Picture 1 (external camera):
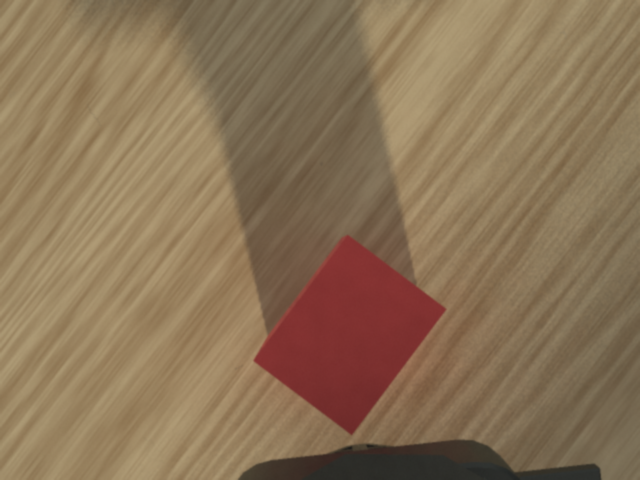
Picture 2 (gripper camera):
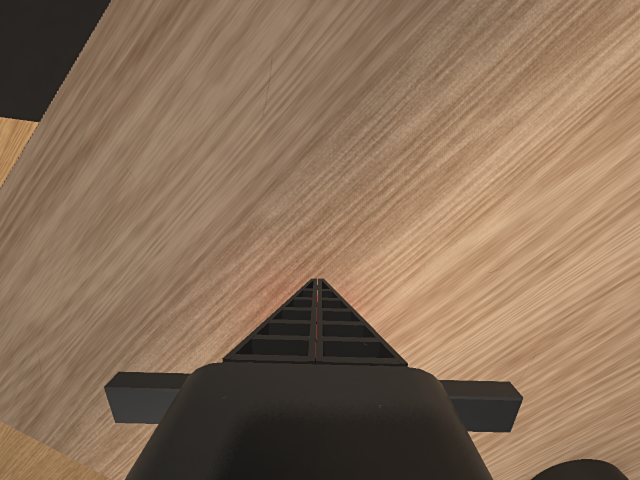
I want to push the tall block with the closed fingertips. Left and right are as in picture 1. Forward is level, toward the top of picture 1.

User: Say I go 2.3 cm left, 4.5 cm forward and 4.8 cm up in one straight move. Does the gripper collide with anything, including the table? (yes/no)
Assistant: yes
